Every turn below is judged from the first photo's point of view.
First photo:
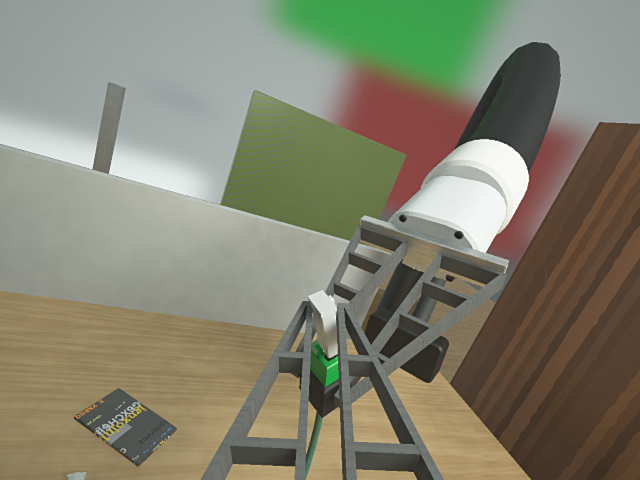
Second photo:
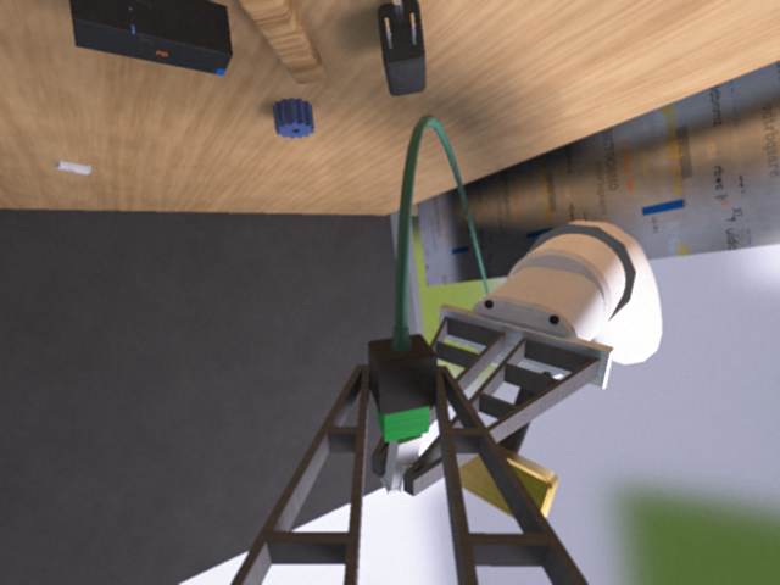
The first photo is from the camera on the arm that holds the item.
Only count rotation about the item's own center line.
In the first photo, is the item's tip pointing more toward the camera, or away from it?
Away
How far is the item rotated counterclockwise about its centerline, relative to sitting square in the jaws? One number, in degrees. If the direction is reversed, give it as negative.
28
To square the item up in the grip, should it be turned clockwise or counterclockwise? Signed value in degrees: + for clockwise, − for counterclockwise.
28
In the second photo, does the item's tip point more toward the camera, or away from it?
Toward
